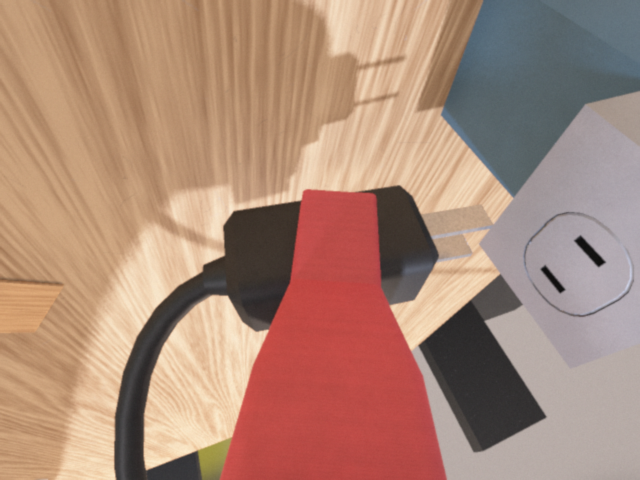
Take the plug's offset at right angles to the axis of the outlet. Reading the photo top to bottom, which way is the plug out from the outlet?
Toward the top

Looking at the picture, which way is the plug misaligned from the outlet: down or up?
Up

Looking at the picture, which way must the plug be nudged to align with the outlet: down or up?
Down

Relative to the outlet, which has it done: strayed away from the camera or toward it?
away

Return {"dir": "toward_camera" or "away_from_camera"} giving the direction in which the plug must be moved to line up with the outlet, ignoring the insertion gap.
{"dir": "toward_camera"}

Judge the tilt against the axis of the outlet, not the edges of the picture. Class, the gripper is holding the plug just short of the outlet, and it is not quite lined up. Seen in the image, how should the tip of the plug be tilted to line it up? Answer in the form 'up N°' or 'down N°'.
up 8°

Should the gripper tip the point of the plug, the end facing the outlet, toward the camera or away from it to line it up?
Away from it

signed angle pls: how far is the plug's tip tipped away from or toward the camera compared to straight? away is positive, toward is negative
-4°

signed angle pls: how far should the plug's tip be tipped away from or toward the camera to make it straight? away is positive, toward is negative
+4°
